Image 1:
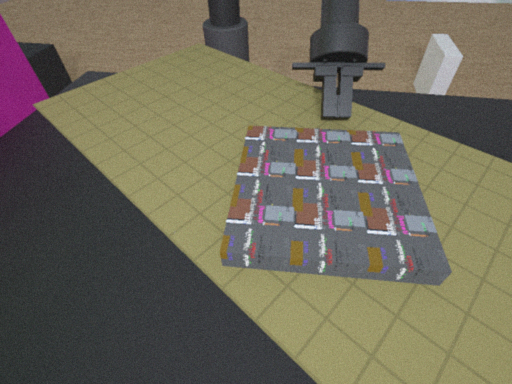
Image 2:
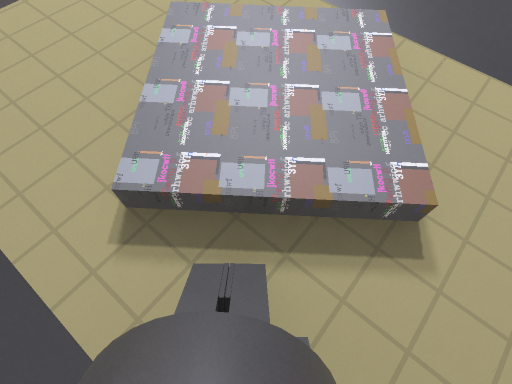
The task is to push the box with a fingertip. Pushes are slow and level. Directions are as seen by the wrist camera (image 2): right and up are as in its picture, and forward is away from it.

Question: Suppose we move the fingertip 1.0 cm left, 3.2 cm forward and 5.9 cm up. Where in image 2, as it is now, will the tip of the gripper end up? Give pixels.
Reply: [216, 161]

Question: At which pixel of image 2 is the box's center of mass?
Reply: [275, 93]

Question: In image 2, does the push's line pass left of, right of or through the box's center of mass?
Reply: Left of it

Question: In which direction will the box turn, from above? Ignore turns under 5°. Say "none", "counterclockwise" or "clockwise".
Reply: clockwise

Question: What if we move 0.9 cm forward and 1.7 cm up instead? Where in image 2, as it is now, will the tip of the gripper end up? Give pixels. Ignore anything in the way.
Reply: [231, 241]

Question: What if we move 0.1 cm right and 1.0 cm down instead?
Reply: [231, 301]

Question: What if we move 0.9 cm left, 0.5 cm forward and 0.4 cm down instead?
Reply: [212, 286]
